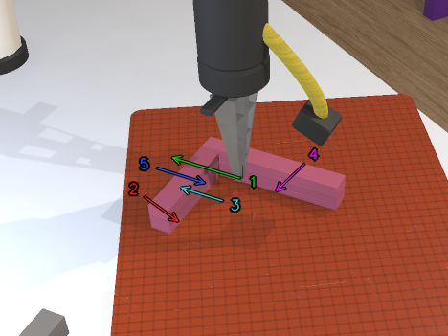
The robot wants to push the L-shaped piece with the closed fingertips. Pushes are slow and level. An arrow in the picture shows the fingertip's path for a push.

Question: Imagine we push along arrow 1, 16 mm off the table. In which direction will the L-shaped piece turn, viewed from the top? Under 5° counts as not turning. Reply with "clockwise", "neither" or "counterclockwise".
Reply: neither
